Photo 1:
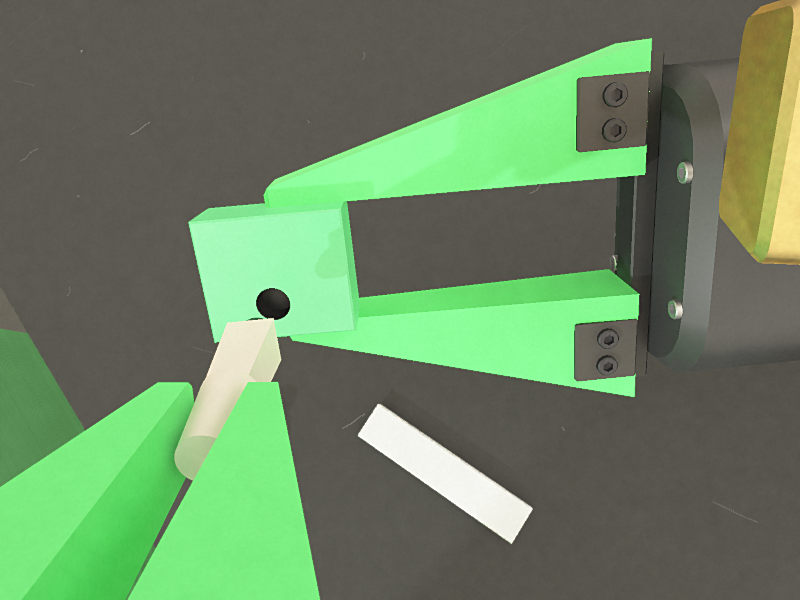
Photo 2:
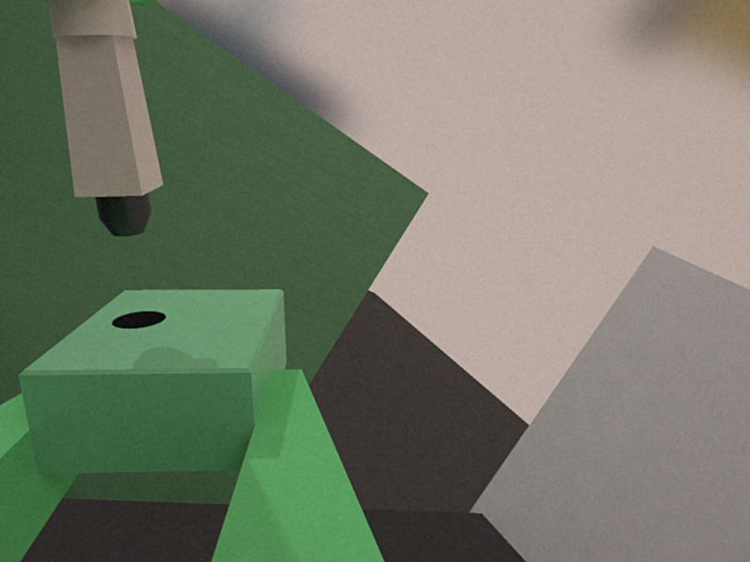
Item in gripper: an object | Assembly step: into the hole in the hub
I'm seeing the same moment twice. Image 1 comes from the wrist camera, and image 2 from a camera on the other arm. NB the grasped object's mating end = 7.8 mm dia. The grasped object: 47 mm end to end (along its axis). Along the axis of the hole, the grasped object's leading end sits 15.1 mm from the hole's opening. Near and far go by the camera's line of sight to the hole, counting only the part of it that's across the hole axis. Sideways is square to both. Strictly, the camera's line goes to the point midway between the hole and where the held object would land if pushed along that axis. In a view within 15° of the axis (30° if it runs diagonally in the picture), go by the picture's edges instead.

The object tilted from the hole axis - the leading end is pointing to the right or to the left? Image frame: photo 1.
Left

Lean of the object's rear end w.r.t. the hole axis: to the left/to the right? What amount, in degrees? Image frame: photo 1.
3 deg right
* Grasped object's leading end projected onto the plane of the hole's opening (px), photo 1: [273, 304]
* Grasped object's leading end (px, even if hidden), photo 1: [260, 328]
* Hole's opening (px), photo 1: [273, 304]
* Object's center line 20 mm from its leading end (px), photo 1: [241, 371]
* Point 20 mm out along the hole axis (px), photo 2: [124, 202]
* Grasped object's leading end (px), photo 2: [128, 232]
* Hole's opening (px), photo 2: [139, 319]
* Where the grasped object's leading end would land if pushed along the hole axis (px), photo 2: [139, 319]
